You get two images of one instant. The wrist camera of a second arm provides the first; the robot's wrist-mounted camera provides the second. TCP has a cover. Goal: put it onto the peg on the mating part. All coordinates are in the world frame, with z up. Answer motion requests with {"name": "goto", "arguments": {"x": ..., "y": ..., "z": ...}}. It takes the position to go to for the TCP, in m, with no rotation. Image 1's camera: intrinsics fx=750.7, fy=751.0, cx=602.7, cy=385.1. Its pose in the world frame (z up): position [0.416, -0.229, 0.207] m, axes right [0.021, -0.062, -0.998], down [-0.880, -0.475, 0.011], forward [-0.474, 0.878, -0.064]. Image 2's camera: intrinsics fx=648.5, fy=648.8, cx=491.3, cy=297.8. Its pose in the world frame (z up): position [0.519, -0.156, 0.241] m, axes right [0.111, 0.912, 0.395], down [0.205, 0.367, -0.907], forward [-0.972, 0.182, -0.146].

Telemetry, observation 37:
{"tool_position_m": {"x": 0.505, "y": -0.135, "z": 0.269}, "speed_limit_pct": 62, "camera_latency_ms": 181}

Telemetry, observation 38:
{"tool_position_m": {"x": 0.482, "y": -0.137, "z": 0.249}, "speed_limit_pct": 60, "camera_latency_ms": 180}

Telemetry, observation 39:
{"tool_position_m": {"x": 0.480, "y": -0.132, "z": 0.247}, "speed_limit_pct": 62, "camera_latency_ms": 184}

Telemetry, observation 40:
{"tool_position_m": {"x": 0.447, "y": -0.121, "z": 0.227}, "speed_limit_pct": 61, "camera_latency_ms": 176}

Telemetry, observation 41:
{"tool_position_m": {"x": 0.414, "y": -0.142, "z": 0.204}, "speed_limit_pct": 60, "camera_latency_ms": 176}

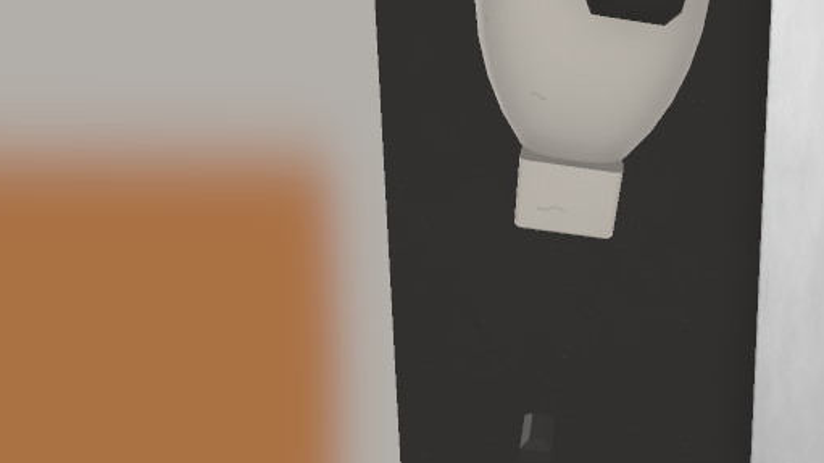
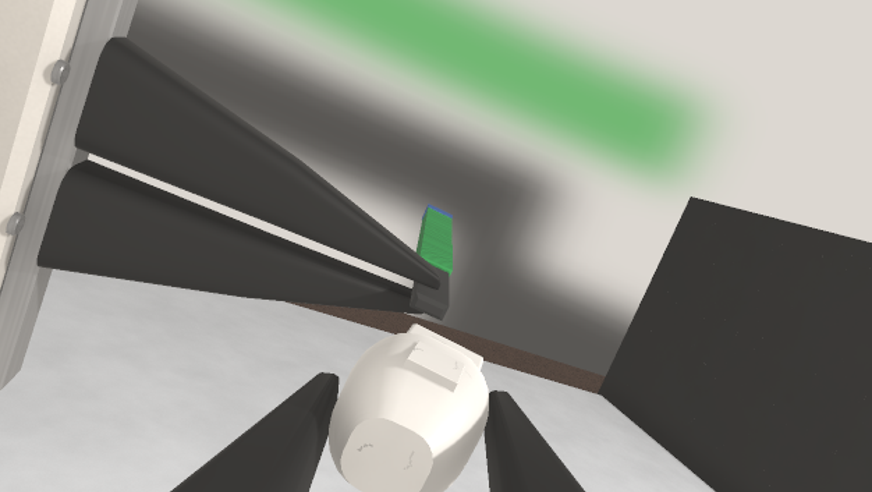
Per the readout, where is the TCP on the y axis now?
-0.142
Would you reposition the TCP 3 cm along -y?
{"name": "goto", "arguments": {"x": 0.414, "y": -0.172, "z": 0.204}}
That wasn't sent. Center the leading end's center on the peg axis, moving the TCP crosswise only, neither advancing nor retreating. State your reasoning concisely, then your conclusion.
Now at {"x": 0.414, "y": -0.142, "z": 0.204}
Move by {"x": 0.000, "y": -0.003, "z": 0.000}
x: 0.414 + 0.000 = 0.414
y: -0.142 - 0.003 = -0.145
z: 0.204 + 0.000 = 0.204
Final answer: {"name": "goto", "arguments": {"x": 0.414, "y": -0.145, "z": 0.204}}
